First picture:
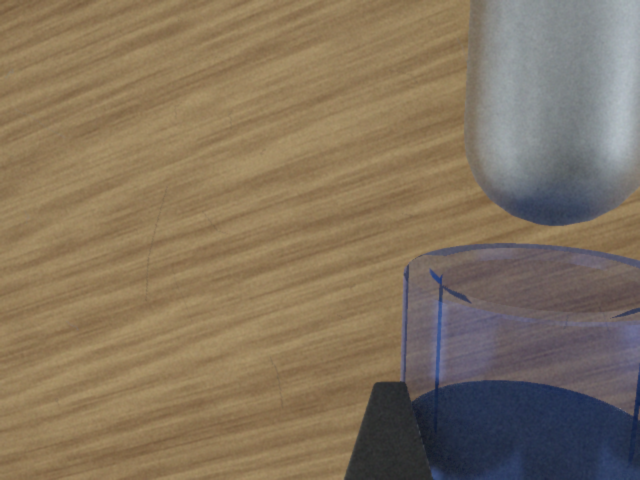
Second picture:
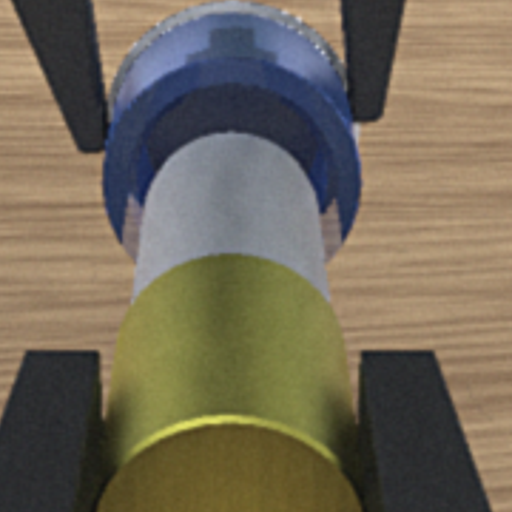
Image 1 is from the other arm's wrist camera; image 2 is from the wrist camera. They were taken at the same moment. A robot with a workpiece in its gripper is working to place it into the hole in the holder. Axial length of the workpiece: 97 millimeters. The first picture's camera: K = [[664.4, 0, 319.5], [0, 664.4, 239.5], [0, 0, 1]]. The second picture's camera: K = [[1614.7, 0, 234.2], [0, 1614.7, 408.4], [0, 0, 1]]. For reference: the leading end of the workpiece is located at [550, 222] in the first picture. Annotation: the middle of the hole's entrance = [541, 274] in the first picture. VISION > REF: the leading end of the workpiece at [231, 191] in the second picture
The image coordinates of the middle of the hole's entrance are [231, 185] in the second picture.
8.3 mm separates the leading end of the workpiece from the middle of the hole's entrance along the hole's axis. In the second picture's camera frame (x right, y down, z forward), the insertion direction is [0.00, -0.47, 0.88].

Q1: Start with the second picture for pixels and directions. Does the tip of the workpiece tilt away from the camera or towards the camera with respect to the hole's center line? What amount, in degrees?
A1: 0 deg
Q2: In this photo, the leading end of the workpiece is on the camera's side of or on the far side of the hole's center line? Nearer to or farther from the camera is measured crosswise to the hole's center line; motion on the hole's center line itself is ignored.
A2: Camera's side
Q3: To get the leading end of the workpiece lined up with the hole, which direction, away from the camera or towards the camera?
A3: Away
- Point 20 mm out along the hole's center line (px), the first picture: [552, 137]
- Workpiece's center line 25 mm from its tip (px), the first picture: [565, 37]
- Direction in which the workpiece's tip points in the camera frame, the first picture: [0.00, 0.97, 0.23]
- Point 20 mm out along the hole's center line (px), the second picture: [231, 233]
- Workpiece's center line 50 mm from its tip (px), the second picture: [230, 334]
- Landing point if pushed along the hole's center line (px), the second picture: [231, 173]
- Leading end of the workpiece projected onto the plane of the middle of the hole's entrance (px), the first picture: [545, 279]
